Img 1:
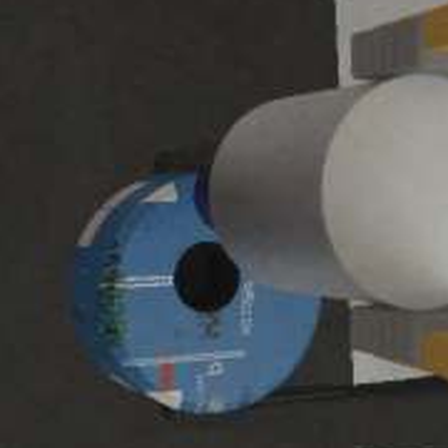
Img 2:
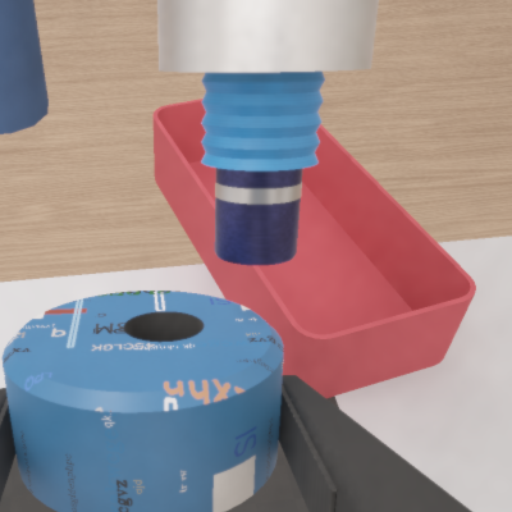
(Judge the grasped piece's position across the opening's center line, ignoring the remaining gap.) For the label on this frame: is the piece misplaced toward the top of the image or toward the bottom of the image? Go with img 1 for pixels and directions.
Top

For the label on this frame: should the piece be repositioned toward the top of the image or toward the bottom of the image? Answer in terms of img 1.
Bottom

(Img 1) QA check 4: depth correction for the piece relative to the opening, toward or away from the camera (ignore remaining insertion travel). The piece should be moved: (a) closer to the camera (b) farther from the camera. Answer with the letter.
b

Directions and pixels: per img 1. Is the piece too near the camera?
Yes
